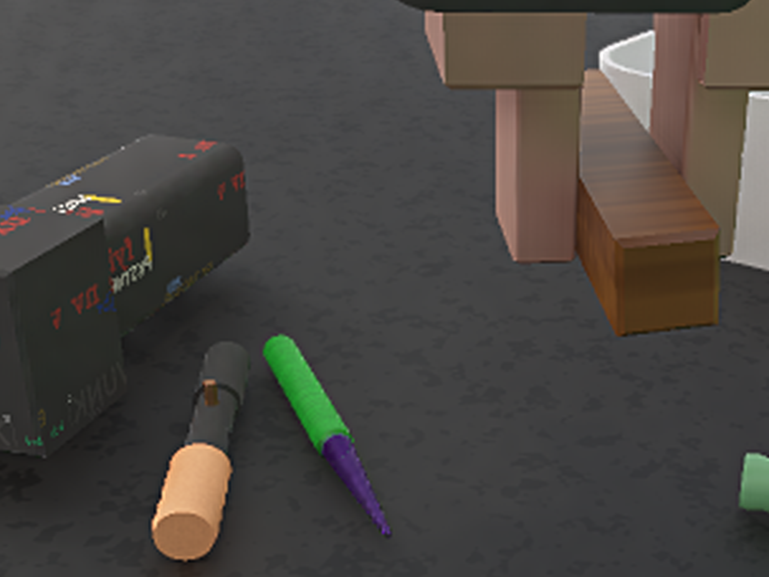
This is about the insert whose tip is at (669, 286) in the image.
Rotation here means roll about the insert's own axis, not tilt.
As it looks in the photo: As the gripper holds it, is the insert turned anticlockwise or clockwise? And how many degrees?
4° anticlockwise
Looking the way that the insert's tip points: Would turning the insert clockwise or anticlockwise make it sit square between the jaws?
Anticlockwise
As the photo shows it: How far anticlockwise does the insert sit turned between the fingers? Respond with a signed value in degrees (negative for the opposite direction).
4
